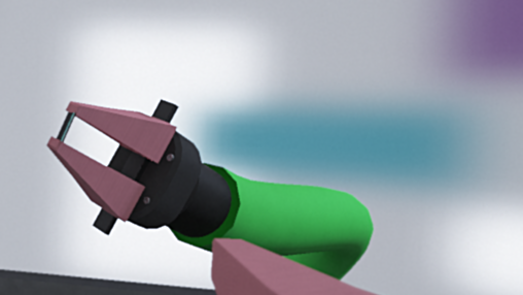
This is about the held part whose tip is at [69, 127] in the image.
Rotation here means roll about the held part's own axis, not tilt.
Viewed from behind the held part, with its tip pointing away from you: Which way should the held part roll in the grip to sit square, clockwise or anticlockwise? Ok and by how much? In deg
4° anticlockwise

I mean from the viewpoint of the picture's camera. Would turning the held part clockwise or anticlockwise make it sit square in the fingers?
Clockwise
